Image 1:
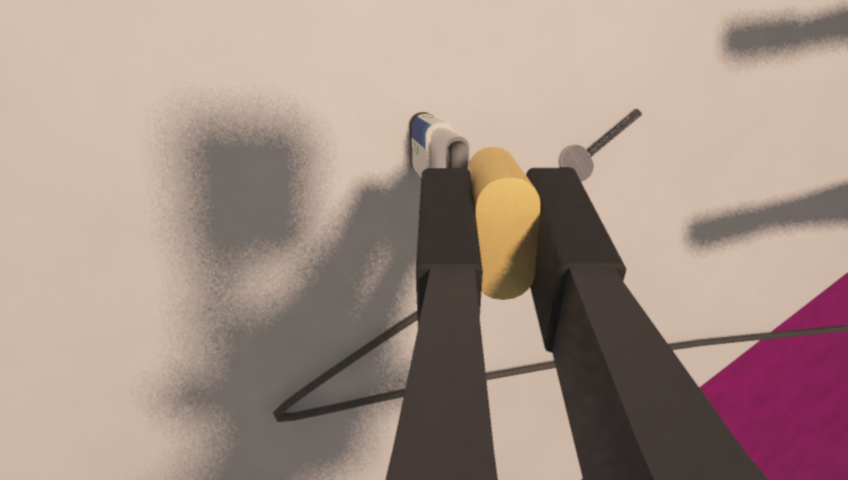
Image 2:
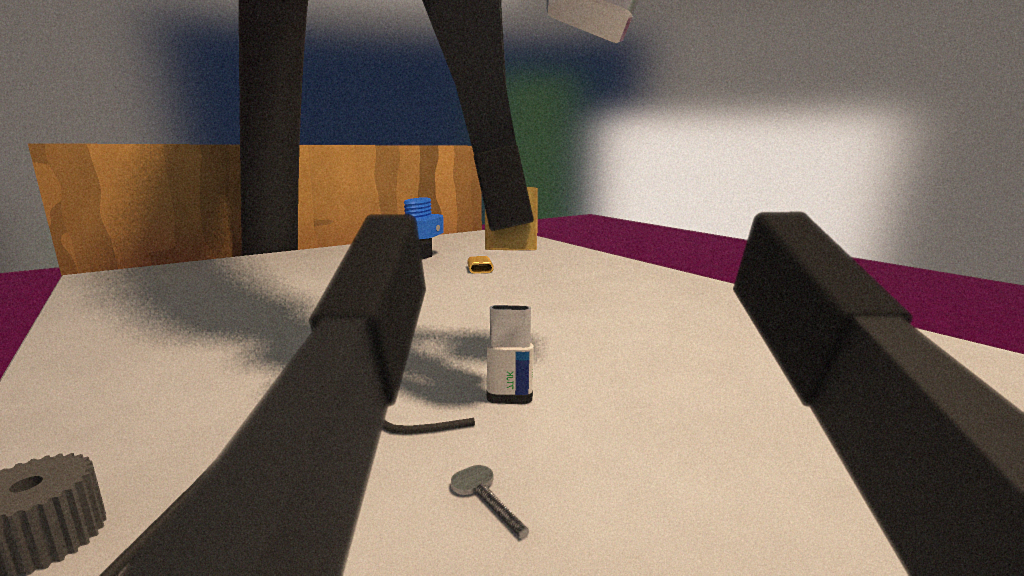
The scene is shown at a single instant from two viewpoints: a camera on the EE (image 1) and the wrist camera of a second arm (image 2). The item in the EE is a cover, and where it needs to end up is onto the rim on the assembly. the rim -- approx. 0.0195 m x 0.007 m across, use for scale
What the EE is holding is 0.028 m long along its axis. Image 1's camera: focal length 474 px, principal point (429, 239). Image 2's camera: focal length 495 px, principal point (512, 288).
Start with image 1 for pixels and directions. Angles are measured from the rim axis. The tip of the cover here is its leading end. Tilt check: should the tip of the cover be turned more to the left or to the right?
left
